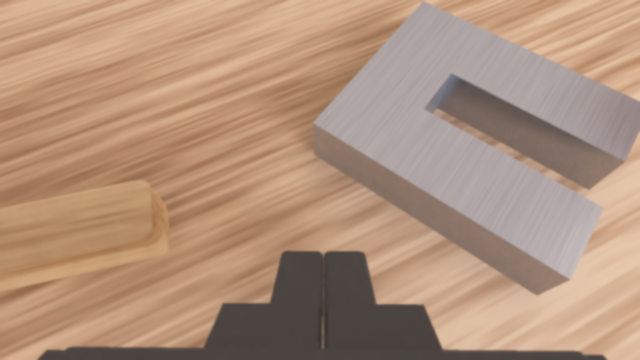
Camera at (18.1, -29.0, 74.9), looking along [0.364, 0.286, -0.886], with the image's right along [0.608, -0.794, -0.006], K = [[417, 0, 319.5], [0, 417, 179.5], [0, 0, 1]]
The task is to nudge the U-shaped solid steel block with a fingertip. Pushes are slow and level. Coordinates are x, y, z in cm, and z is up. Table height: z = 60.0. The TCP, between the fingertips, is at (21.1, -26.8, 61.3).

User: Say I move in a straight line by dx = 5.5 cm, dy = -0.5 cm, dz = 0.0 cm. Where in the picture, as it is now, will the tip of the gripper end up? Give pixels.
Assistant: (422, 164)

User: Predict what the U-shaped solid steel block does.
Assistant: It slides along with almost no turn.

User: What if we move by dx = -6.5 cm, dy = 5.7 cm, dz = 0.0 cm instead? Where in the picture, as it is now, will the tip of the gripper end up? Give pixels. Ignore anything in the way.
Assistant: (52, 322)

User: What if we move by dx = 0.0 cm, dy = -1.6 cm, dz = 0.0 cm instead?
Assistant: (362, 299)

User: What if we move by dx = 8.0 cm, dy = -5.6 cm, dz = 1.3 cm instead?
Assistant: (601, 172)
